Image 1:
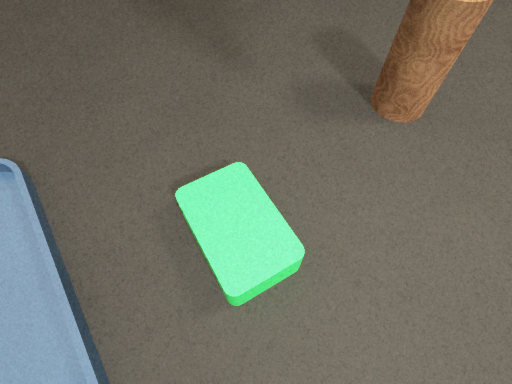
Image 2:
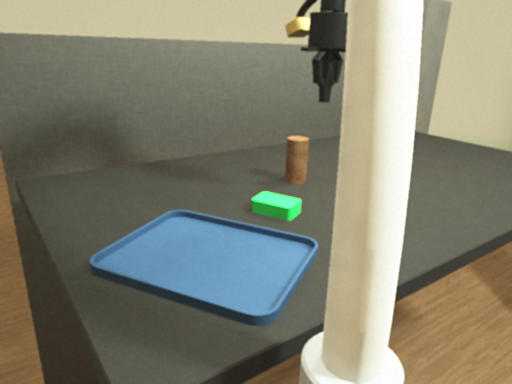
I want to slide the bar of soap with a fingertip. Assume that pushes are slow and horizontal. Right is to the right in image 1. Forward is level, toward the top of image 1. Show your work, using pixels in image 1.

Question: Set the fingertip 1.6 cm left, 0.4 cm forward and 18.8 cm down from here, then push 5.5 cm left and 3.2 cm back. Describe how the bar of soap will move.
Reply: Center of mass: (237, 228)
Path: (349, 228) to (266, 277)
Looking along the push, its line passes 3.4 cm left of the center of mass.
Pushing on the left turns it clockwise.
Answer: It slides, and turns clockwise by about 30° (seen from above).
